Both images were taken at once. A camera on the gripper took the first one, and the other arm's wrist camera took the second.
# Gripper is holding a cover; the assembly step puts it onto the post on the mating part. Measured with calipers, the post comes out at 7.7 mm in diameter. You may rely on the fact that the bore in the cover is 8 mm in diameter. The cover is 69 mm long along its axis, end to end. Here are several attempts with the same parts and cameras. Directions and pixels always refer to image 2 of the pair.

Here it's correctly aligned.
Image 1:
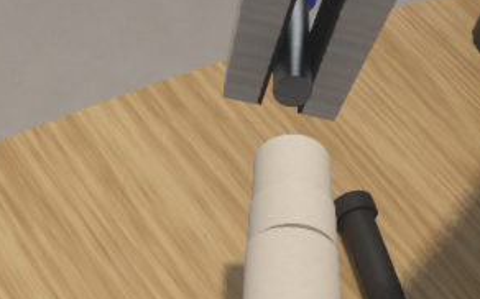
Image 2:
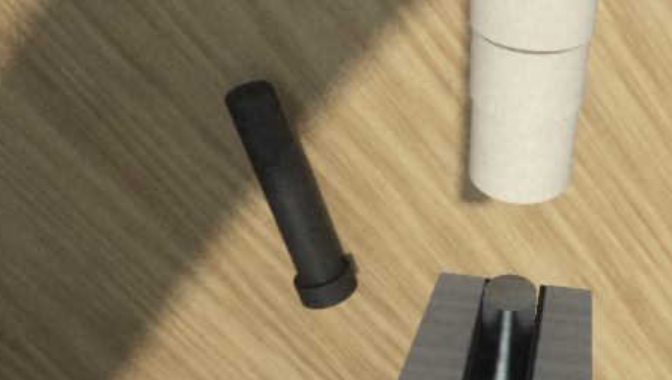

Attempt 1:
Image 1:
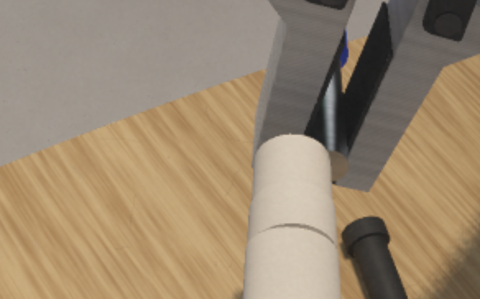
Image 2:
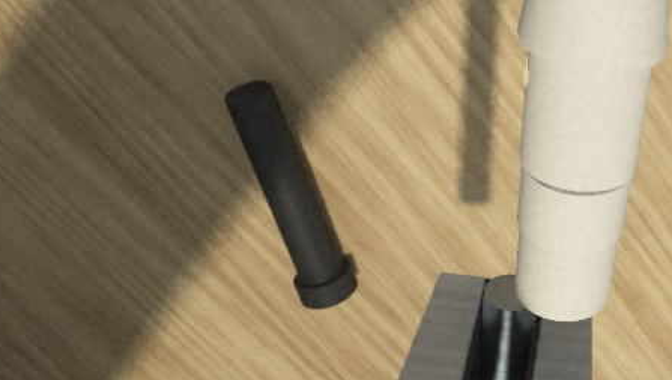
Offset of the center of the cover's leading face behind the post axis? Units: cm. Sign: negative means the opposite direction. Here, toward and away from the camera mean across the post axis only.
-0.28

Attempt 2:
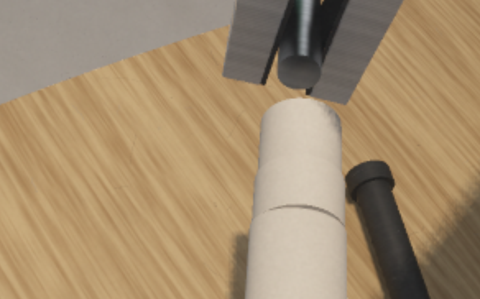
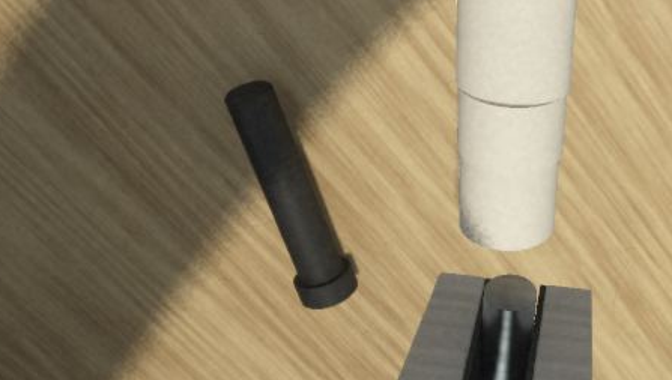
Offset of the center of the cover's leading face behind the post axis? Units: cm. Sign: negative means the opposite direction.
0.34

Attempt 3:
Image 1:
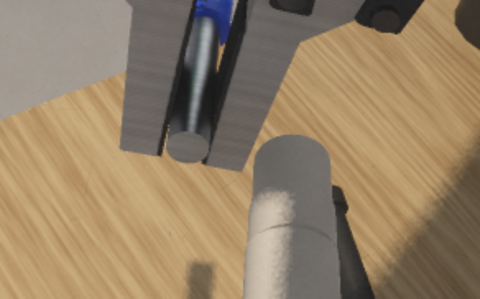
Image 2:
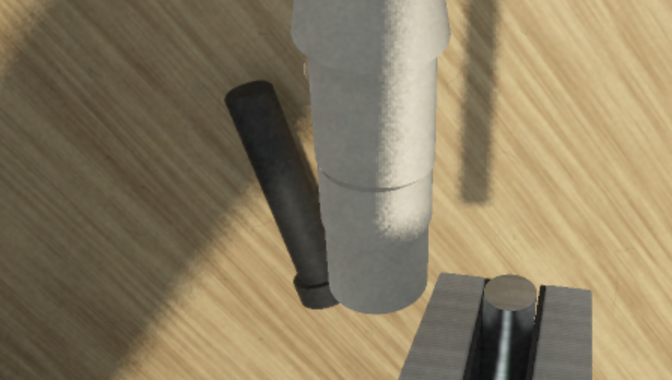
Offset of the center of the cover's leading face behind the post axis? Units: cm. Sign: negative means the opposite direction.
-0.08
